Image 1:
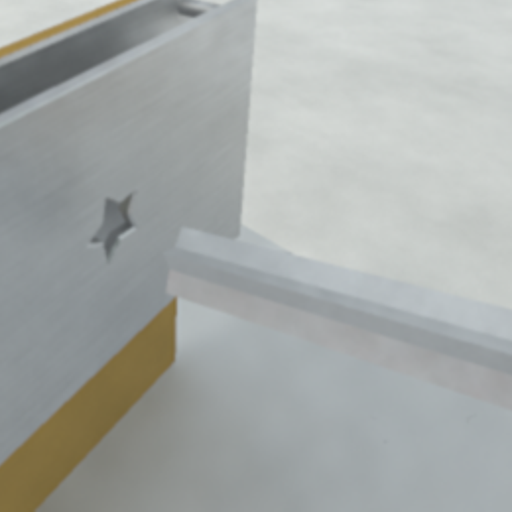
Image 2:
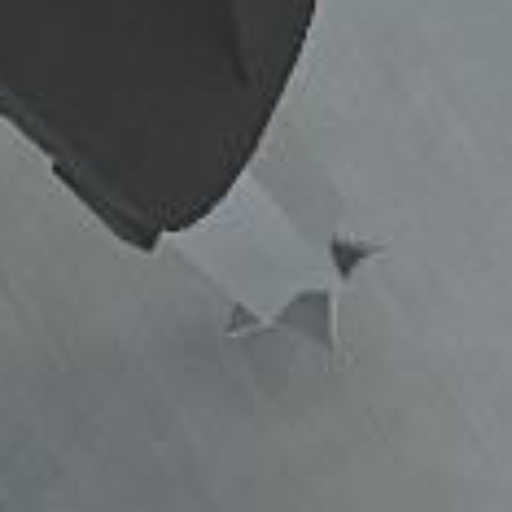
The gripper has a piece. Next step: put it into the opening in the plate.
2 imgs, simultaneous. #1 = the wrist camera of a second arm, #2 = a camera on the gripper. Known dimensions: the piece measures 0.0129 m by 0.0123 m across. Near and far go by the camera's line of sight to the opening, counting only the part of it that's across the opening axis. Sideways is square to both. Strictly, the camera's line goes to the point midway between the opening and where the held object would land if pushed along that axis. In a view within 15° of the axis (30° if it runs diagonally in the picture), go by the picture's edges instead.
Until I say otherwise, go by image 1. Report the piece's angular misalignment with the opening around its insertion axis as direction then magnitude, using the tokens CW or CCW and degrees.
CCW 25

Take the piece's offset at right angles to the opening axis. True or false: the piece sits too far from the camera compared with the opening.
False

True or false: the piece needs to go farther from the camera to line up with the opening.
True

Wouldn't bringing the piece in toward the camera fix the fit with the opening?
No

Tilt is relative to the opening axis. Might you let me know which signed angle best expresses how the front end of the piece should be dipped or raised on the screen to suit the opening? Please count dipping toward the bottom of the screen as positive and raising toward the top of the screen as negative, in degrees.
-13°

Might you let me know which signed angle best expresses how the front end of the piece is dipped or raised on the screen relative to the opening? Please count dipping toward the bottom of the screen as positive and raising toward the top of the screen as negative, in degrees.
+13°
